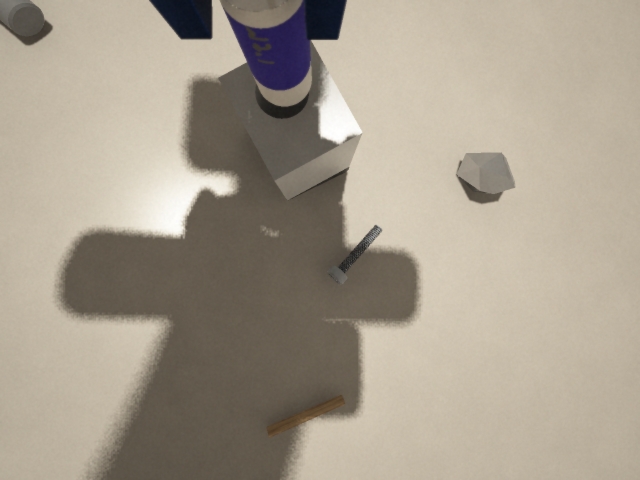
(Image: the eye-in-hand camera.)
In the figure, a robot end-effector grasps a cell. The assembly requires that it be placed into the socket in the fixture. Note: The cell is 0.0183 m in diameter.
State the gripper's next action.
Swing the cell's back end 4° away from the viewer, pivoting on its tip. Shift the cell 0.2 cm to the left and 0.2 cm toward the viewer. Then slide it straight in.
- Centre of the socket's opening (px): [282, 92]
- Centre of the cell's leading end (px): [284, 79]
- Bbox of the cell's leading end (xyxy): [257, 51, 311, 106]
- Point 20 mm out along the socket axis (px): [274, 59]
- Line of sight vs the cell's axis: 24°
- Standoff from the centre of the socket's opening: 0.5 cm
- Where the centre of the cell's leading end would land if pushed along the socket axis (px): [286, 86]
